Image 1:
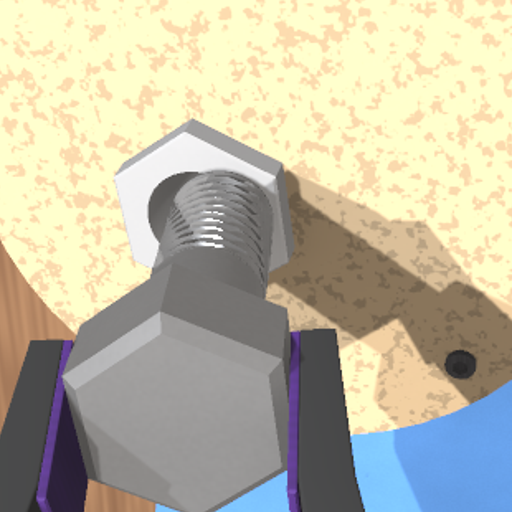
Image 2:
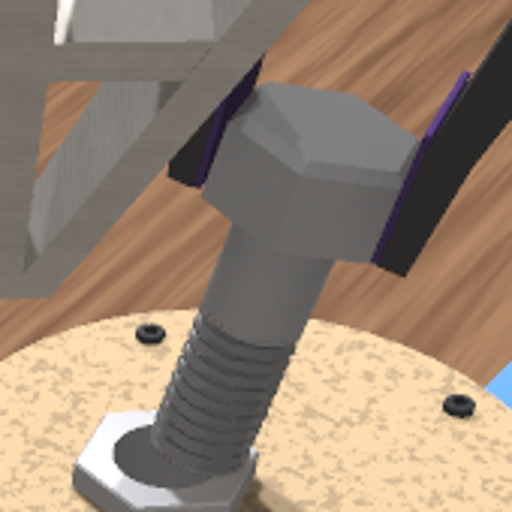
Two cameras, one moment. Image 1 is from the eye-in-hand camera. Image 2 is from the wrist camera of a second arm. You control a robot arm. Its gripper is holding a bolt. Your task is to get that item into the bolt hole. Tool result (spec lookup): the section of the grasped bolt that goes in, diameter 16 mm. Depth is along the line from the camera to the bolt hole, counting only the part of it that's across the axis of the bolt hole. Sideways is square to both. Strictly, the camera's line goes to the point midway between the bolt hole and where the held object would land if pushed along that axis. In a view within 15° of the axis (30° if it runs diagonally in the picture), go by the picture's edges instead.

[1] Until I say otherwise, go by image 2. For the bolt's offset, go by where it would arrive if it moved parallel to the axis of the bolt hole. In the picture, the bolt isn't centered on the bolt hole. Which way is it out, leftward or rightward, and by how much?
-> Rightward, 4.5 mm
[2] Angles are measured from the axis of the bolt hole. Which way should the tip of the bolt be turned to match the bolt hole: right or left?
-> Right
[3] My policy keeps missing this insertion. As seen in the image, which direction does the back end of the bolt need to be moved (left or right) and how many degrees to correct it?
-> Left, 12 degrees
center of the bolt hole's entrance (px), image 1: (200, 221)
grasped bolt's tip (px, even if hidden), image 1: (222, 217)
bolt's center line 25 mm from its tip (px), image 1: (206, 298)
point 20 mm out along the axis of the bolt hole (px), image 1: (161, 295)
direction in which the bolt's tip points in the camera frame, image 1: [0.04, -0.57, 0.82]
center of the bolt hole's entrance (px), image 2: (166, 455)
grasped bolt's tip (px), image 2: (196, 447)
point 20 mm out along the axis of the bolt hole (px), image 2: (180, 349)
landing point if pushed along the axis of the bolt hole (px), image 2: (195, 456)
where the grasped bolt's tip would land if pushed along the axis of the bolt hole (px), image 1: (225, 211)
